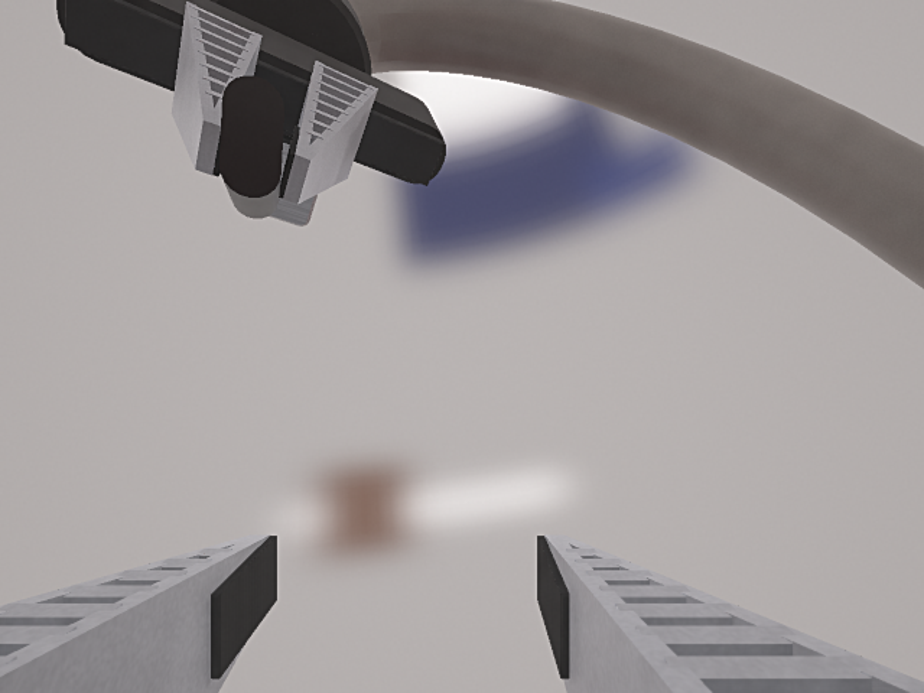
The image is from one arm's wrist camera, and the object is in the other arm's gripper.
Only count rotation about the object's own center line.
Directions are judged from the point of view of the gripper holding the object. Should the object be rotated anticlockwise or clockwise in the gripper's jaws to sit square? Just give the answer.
Anticlockwise
